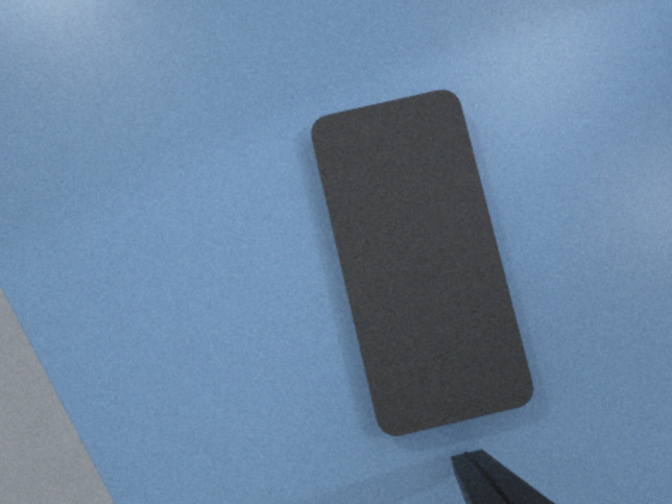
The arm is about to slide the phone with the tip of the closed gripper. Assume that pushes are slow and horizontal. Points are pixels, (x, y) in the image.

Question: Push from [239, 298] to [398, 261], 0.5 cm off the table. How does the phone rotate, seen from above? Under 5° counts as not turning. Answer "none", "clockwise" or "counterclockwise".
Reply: none
